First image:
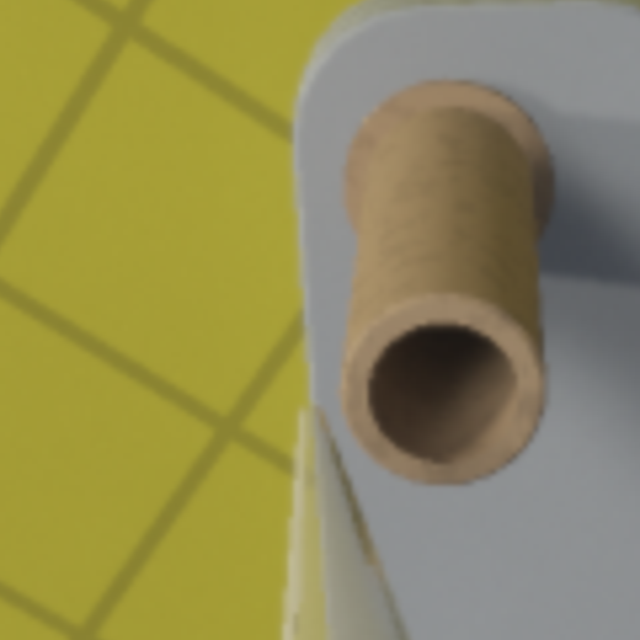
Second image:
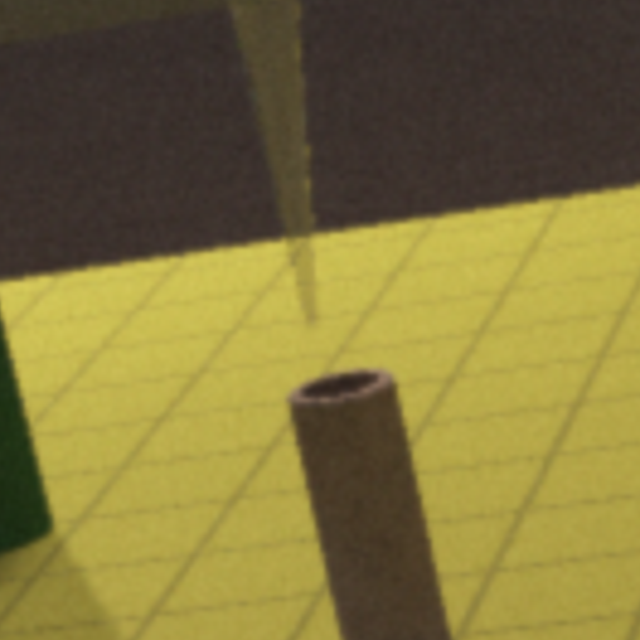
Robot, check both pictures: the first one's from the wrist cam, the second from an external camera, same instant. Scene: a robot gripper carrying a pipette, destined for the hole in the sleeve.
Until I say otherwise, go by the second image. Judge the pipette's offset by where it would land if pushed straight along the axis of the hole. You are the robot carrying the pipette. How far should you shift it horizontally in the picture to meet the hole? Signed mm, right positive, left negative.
+2 mm
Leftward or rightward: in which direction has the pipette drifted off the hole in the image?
Leftward
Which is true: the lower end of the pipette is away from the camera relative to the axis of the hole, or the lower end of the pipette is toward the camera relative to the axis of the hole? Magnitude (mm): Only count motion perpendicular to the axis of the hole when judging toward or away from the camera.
Away, 9 mm
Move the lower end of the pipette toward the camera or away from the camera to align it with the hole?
Toward
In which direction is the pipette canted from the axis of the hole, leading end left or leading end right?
Left
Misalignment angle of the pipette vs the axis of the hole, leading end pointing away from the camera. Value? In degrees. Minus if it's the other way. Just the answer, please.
5.6
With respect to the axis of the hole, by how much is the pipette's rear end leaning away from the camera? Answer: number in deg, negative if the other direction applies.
-5.6
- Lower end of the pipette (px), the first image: [312, 417]
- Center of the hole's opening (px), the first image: [443, 393]
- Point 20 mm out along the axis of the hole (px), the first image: [439, 515]
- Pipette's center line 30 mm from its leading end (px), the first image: [340, 608]
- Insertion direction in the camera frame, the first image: [0.00, -0.48, 0.88]
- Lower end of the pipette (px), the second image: [312, 325]
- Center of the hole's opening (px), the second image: [340, 385]
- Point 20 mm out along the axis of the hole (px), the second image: [308, 241]
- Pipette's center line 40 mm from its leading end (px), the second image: [269, 39]
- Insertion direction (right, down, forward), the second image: [0.19, 0.93, 0.32]
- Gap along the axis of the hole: 7 mm
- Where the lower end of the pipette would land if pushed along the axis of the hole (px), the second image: [322, 371]
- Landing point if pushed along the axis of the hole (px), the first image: [317, 380]
